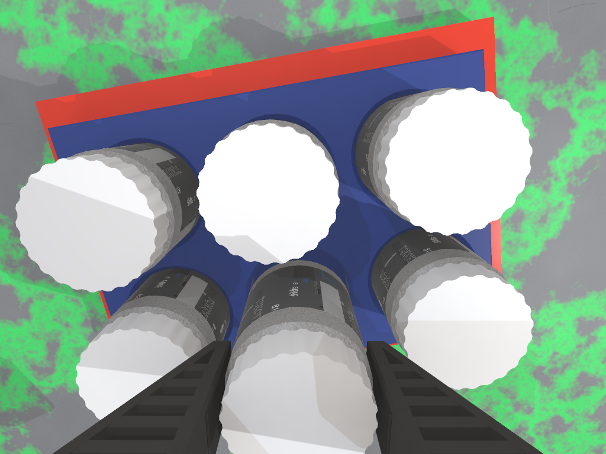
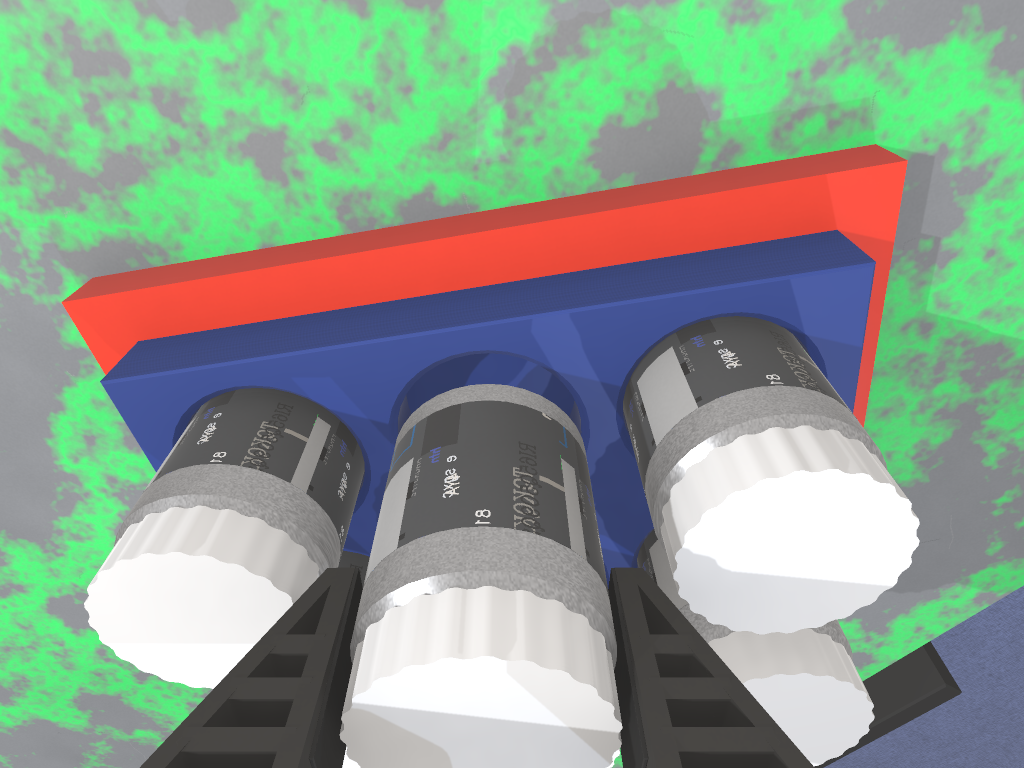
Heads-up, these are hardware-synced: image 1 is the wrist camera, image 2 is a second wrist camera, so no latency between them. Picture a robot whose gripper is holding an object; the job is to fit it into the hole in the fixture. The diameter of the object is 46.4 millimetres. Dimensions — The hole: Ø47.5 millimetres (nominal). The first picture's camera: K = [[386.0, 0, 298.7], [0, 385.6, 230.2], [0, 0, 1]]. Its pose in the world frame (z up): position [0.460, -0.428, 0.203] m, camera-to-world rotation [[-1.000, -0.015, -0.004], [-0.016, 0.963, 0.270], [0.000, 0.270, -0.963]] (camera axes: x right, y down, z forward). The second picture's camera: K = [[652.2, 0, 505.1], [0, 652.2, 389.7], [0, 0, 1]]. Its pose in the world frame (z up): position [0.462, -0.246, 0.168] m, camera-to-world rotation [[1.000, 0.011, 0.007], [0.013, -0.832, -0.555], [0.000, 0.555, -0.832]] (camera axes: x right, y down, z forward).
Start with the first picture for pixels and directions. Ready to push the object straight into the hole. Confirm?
Yes. It's lined up and straight, so push it straight in.
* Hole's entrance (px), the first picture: [299, 297]
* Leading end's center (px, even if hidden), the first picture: [298, 307]
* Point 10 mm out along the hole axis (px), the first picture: [299, 307]
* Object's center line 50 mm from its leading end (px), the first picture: [298, 378]
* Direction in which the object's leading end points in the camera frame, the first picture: [0.00, -0.27, 0.96]
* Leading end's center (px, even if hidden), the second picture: [490, 458]
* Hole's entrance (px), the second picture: [489, 437]
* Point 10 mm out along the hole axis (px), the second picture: [488, 462]
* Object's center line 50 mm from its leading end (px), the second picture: [484, 636]
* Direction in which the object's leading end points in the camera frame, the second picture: [0.00, -0.55, 0.83]
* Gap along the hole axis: 9.0 mm
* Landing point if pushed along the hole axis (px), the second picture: [490, 436]
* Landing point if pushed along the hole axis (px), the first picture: [298, 298]
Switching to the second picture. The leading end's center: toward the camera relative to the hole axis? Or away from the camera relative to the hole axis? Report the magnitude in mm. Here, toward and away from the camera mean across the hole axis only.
Toward, 0.3 mm
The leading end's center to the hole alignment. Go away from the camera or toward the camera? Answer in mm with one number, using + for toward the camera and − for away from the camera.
-0.3
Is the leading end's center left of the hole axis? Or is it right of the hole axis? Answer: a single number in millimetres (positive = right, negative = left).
0.4
